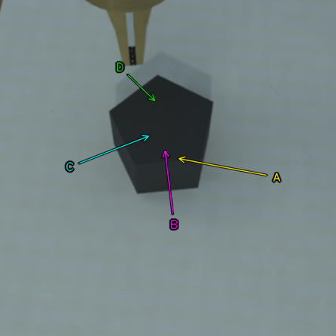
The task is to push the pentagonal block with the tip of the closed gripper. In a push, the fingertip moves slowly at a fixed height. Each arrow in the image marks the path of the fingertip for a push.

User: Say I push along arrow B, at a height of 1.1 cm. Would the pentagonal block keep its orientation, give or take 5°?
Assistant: Yes.
